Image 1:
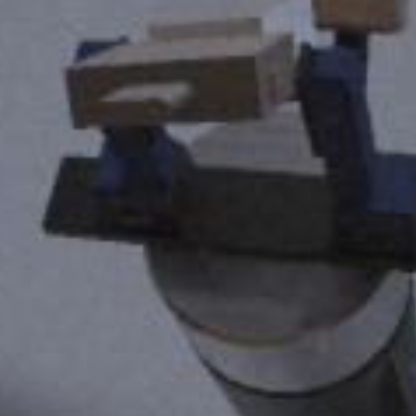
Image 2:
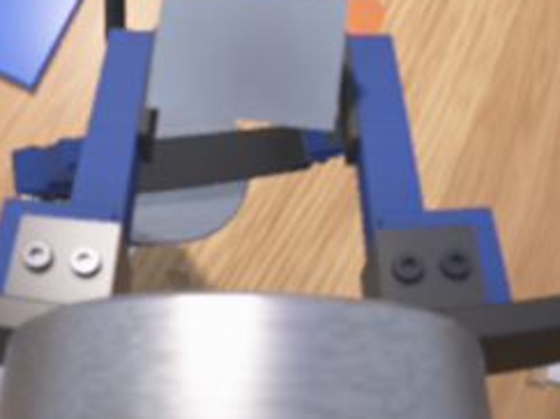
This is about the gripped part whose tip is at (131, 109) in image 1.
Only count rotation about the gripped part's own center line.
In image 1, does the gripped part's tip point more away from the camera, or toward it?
toward

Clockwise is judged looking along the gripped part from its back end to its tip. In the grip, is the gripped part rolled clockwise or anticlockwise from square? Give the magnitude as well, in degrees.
6 degrees clockwise
